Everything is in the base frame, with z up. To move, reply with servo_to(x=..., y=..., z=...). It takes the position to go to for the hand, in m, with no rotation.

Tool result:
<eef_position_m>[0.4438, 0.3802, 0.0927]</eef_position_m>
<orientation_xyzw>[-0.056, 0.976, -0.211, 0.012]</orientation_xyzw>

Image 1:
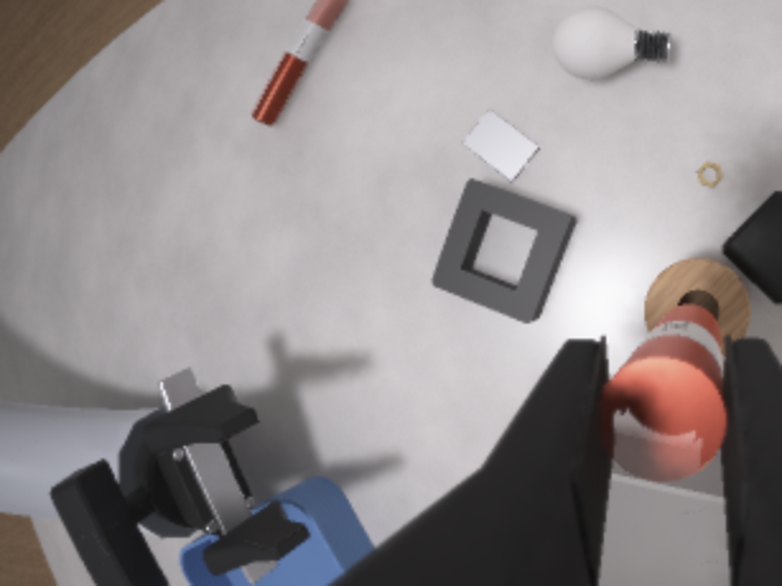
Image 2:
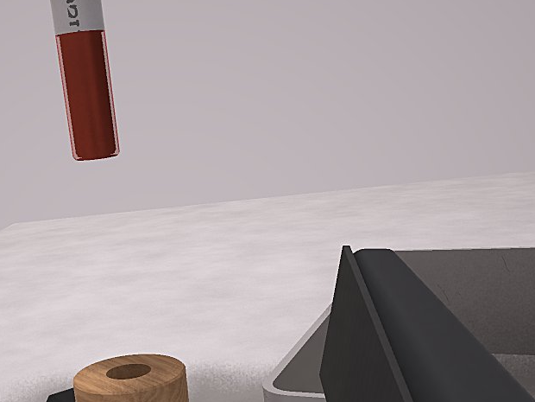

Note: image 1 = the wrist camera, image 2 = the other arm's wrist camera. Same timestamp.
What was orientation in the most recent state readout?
[-0.056, 0.976, -0.211, 0.012]
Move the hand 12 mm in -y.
servo_to(x=0.4438, y=0.3682, z=0.0927)
